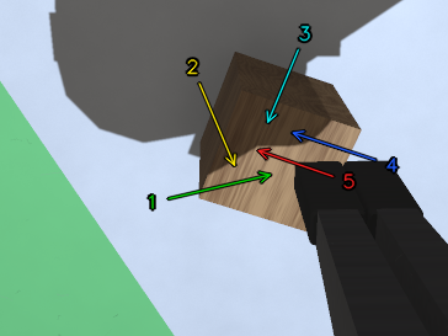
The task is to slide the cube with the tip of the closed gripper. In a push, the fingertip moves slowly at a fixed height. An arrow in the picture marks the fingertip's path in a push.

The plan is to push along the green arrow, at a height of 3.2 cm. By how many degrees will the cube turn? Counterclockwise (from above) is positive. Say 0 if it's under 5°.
20
